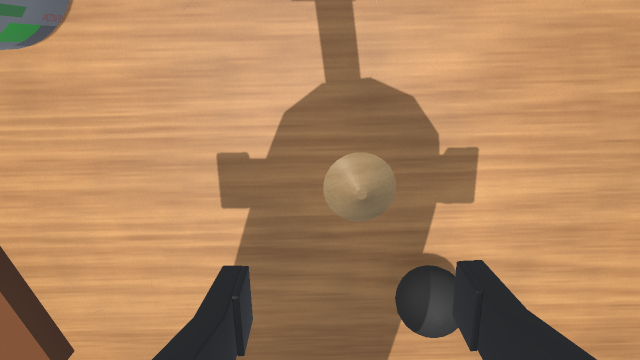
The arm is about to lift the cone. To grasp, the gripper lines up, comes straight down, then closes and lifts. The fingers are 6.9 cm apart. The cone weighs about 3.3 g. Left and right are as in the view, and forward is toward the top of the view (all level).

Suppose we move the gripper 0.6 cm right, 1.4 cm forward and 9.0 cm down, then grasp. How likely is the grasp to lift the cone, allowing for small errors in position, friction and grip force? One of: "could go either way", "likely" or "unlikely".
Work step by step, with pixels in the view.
Open fingertips: [286, 177] and [416, 174]
Their height above the table: 0.7 cm
Way in: clear.
The fingers overlap it by 0.4 cm from their tips.
They meet a corner or a slope.
That's too steep for friction to hold.
Answer: unlikely

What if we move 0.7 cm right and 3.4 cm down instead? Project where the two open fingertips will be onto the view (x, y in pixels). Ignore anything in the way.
[279, 247] and [445, 243]

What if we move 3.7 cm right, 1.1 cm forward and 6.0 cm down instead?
[347, 202] and [495, 198]
